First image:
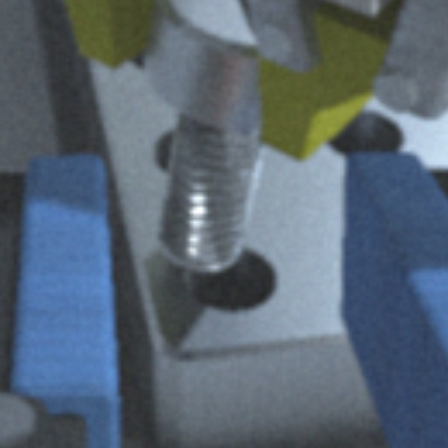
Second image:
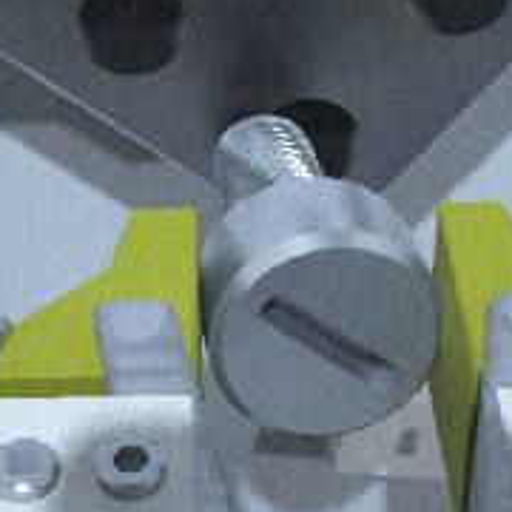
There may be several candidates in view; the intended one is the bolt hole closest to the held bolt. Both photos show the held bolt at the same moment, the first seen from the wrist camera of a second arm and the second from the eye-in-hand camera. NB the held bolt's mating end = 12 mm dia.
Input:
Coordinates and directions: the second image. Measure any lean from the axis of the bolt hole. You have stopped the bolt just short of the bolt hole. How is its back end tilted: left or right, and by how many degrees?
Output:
Right, 6°
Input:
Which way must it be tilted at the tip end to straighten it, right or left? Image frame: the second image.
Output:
right
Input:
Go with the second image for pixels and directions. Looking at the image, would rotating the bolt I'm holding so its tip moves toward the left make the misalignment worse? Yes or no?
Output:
Yes
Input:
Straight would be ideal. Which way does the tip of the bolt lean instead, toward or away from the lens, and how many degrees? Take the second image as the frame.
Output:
Away from the lens, 7°
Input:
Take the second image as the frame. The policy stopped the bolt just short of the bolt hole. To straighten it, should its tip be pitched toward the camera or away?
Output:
Its tip should be pitched toward the camera.
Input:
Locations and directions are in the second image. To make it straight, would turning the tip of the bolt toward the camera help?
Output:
Yes
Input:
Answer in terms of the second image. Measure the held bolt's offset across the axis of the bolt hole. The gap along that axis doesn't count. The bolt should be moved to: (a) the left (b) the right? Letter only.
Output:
b
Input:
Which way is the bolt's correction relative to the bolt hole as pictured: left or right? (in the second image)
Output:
Right
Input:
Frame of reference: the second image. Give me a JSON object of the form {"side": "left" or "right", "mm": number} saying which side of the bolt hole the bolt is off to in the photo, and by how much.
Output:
{"side": "left", "mm": 5.7}
